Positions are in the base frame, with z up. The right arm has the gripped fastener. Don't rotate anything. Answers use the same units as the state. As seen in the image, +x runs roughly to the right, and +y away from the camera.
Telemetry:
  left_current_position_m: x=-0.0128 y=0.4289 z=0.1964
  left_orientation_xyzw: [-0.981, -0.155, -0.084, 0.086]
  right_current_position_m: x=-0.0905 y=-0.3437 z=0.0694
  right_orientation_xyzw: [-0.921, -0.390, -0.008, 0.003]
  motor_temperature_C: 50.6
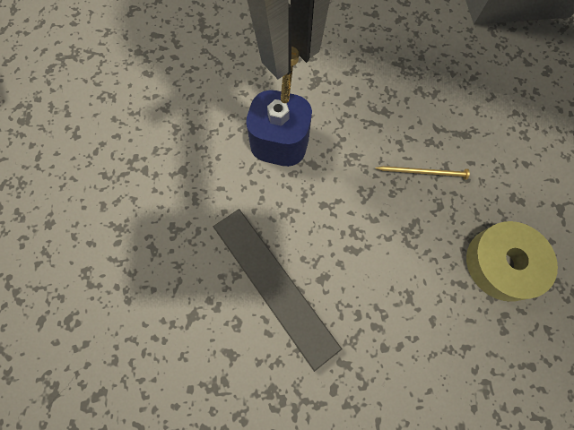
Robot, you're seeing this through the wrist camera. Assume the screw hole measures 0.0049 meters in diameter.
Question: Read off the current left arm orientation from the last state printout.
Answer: [-0.981, -0.155, -0.084, 0.086]

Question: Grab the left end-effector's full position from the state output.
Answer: x=-0.0128 y=0.4289 z=0.1964

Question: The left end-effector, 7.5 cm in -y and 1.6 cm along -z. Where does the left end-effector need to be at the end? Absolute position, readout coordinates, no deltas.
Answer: x=-0.0128 y=0.3539 z=0.1804
